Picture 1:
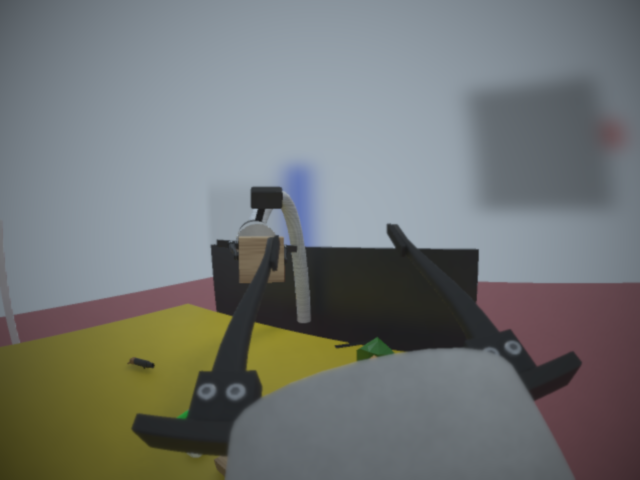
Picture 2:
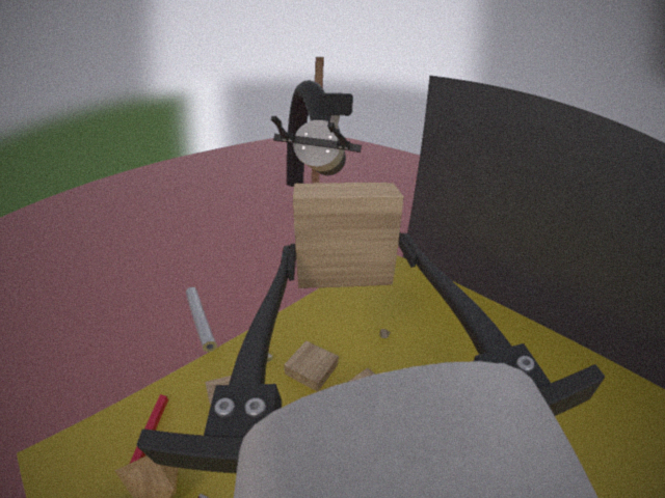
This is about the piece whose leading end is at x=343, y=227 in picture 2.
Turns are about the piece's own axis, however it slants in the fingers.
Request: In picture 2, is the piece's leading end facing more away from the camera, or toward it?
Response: Away
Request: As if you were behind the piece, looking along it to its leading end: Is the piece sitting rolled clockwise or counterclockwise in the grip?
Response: Clockwise
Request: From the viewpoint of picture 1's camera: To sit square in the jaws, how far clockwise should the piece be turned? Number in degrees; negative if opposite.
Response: 5.0
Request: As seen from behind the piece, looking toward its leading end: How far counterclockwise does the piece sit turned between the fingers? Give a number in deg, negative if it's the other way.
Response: -5.0
